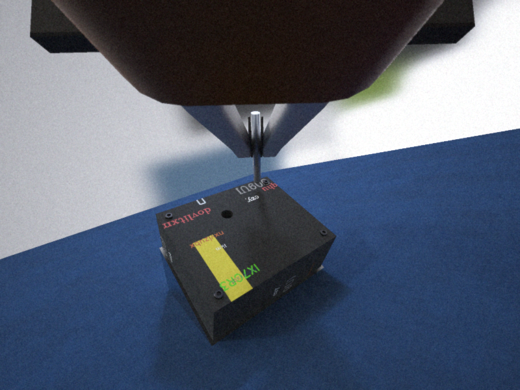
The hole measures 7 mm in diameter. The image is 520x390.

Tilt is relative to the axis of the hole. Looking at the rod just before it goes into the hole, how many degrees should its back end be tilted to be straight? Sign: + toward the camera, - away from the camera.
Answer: +3°
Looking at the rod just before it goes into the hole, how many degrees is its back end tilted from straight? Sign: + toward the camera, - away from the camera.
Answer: -3°
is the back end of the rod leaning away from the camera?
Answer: yes
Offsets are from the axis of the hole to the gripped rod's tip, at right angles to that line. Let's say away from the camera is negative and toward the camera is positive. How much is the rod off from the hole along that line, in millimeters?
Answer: -30.2 mm
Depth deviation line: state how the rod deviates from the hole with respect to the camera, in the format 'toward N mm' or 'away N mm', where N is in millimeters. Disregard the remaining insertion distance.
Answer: away 30.2 mm
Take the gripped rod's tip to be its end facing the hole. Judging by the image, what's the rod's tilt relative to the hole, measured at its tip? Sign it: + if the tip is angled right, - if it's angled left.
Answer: 9°
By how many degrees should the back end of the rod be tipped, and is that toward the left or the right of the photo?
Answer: 9°, toward the right.
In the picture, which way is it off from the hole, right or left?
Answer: right
